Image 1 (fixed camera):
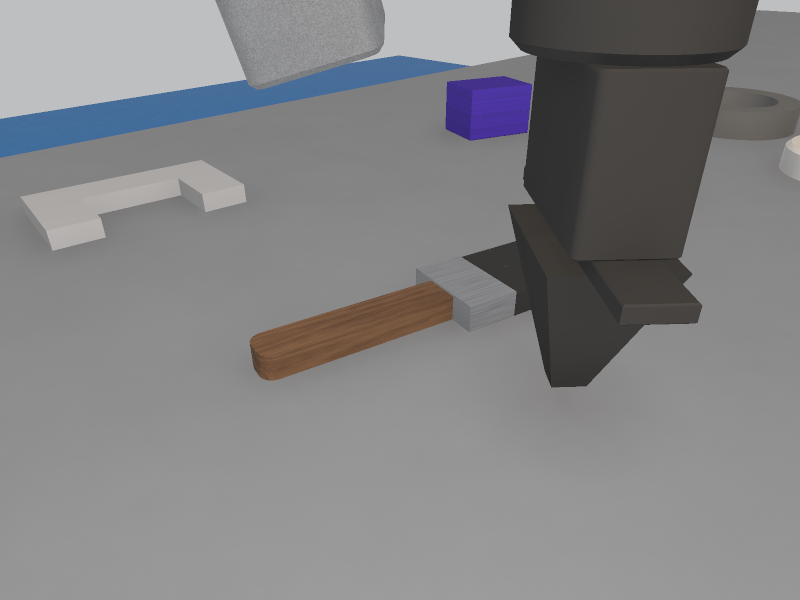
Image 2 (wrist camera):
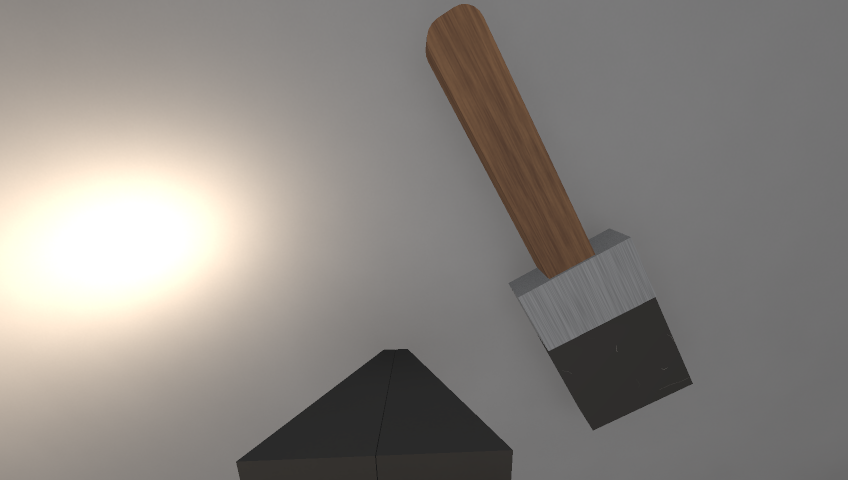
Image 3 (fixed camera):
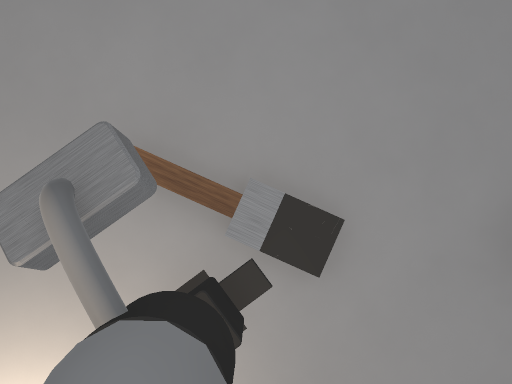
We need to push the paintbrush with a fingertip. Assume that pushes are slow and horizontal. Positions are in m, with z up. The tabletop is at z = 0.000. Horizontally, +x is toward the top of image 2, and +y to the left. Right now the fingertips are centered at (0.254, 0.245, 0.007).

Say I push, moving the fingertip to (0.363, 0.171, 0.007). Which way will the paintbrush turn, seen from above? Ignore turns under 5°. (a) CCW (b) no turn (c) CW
c

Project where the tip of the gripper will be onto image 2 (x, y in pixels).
(623, 59)

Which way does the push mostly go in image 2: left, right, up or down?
up
